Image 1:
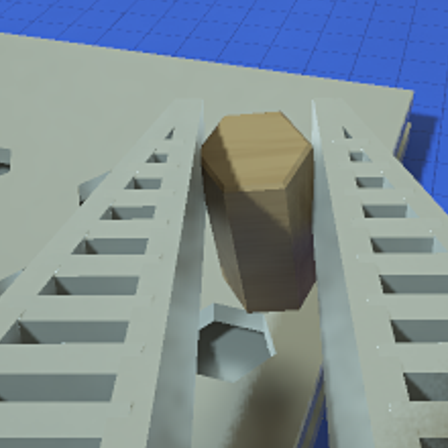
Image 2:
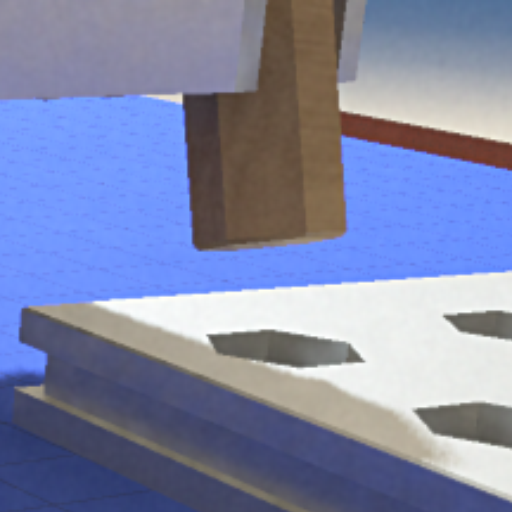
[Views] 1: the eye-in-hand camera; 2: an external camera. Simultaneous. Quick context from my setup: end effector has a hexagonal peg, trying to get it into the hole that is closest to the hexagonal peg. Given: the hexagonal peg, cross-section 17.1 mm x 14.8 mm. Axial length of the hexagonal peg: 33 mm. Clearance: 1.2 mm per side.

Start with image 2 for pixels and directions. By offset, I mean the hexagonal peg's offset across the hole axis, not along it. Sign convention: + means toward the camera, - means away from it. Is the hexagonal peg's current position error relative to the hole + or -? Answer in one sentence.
The error is +.
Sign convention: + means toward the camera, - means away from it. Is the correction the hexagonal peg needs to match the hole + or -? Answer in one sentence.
The correction is -.
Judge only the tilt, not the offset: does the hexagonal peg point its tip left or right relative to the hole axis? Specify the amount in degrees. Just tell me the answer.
right, 11°
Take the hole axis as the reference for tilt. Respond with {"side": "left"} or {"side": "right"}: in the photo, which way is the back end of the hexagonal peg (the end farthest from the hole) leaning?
{"side": "left"}
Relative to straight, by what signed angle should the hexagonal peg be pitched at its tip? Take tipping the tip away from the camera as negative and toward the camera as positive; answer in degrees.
-13°
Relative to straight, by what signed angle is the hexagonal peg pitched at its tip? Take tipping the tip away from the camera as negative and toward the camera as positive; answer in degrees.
+13°
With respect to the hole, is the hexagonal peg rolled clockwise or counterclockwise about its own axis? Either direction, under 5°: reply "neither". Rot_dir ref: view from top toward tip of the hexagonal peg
counterclockwise
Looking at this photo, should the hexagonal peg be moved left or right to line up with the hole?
It should be moved right.
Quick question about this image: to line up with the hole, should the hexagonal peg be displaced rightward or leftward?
It should be displaced rightward.
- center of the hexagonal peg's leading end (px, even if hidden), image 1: (272, 275)
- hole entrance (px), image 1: (222, 340)
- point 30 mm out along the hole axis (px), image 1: (217, 204)
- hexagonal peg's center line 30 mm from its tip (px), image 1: (255, 161)
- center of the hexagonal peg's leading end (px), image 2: (269, 244)
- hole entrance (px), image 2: (284, 348)
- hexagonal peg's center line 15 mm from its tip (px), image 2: (260, 109)
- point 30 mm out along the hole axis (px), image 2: (315, 89)
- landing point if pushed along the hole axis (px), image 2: (256, 361)
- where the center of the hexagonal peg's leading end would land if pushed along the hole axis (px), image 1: (272, 333)
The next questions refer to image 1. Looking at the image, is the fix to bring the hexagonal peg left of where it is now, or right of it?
The fix is to bring it left.
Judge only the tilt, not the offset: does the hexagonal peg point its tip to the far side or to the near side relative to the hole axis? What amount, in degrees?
far side, 16°
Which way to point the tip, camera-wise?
Toward the camera.
